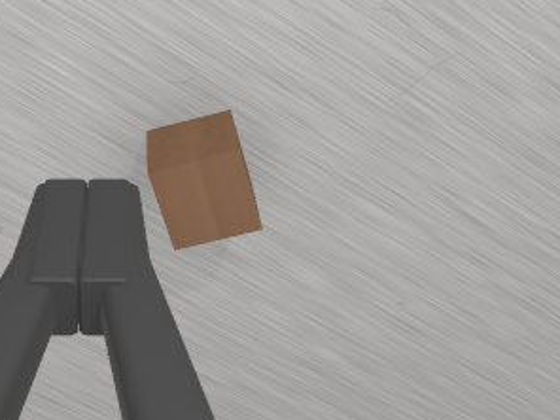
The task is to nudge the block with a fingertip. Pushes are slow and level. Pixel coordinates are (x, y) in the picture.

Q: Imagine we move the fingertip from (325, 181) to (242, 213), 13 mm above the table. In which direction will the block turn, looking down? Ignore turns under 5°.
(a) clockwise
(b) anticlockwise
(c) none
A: a
